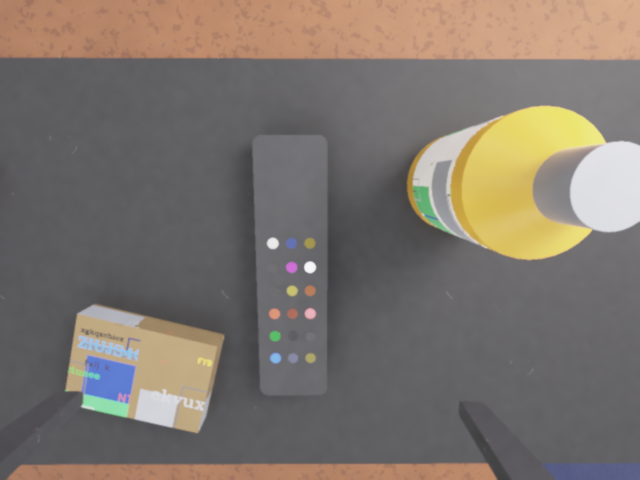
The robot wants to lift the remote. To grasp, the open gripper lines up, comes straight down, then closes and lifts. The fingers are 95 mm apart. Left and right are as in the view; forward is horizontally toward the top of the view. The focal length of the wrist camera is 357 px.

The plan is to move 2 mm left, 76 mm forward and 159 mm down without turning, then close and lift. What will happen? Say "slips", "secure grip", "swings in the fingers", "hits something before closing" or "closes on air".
secure grip
